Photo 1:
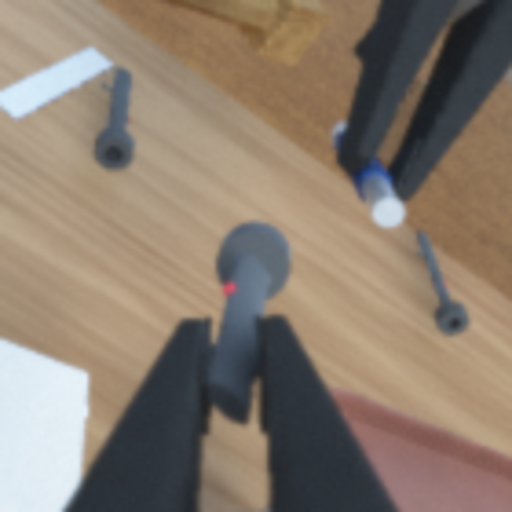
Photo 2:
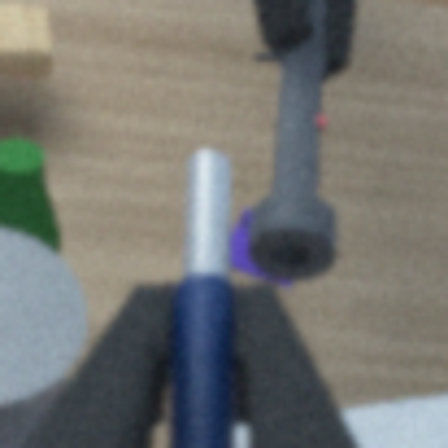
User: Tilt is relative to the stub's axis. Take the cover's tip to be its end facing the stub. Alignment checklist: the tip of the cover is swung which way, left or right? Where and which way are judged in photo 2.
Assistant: left

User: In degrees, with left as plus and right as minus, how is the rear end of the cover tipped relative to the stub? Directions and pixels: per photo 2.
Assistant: -4°

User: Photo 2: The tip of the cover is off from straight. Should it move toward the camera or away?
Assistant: away

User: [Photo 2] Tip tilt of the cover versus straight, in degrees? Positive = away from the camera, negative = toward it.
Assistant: -2°

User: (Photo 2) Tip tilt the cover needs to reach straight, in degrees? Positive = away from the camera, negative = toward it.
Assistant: +2°

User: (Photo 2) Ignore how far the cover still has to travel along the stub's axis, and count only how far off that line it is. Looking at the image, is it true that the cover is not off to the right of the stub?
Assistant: No

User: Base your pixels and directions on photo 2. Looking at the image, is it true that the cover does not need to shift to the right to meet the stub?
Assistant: Yes

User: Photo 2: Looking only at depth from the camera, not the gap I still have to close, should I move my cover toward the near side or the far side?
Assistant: Toward the near side.

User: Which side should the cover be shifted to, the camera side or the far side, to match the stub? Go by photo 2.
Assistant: The camera side, 30.2 mm.

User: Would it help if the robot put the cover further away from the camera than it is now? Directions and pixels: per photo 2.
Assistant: No
